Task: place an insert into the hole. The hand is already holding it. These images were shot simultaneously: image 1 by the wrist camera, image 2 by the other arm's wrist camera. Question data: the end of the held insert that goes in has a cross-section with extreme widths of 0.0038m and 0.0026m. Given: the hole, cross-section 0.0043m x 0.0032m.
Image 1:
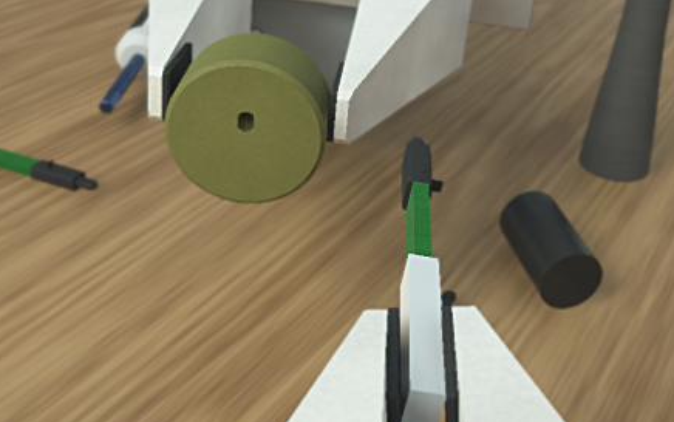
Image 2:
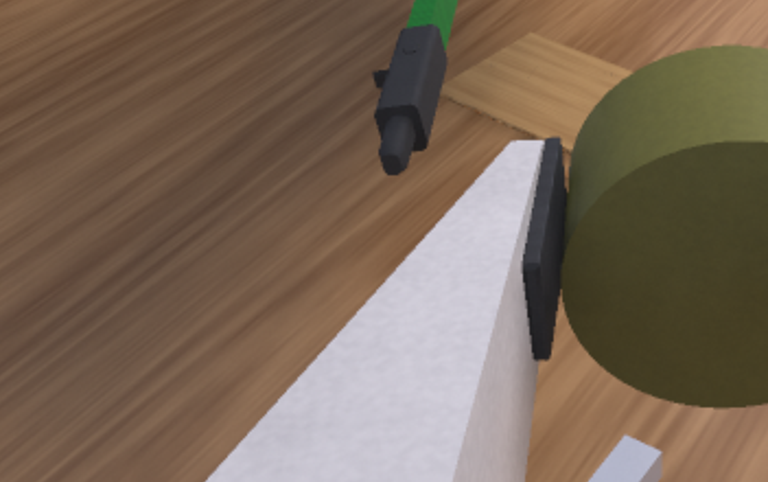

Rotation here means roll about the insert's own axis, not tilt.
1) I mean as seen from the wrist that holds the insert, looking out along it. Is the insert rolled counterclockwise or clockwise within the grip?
Clockwise
